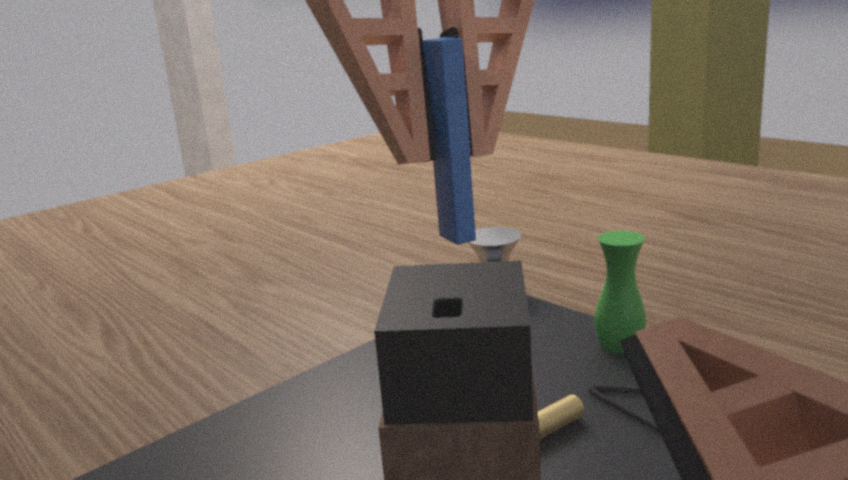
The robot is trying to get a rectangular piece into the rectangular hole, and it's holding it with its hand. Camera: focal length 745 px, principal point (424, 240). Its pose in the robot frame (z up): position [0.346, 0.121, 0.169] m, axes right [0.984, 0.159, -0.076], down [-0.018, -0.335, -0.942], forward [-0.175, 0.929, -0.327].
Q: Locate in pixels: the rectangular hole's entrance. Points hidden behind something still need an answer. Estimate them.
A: (447, 307)
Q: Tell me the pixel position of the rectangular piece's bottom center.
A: (457, 238)
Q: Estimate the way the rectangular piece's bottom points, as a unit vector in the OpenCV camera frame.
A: [0.09, 0.95, 0.31]
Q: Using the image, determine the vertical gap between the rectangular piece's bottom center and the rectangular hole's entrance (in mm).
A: 15.2
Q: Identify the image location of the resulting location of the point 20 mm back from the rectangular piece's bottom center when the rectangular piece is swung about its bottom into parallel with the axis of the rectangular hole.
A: (451, 150)
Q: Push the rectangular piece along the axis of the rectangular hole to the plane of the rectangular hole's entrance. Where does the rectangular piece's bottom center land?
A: (461, 300)
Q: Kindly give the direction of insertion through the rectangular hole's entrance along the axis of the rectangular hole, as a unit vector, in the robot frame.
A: [0.00, 0.00, -1.00]
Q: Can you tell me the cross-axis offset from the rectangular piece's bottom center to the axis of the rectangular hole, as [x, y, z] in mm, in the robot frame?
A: [-2.8, -3.7, 0.0]
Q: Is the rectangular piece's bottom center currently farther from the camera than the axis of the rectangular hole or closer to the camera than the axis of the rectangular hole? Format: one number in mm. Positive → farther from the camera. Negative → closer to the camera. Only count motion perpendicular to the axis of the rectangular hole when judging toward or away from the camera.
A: 3.3
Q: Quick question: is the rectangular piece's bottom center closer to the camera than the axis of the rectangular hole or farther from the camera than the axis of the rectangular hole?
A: farther
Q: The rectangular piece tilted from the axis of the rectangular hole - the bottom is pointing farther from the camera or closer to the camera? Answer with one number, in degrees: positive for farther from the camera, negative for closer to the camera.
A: -1
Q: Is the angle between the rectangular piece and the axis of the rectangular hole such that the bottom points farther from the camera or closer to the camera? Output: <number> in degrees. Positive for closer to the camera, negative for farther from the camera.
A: 1
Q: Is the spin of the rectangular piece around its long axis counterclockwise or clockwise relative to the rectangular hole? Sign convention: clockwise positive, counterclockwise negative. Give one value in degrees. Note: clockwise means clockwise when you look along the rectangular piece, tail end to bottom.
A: -31
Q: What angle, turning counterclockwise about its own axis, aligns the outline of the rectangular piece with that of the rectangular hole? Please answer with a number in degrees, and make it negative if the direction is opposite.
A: -31
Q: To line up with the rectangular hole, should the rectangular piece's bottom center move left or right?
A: left
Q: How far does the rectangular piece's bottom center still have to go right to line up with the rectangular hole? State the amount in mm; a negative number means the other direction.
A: -3.3
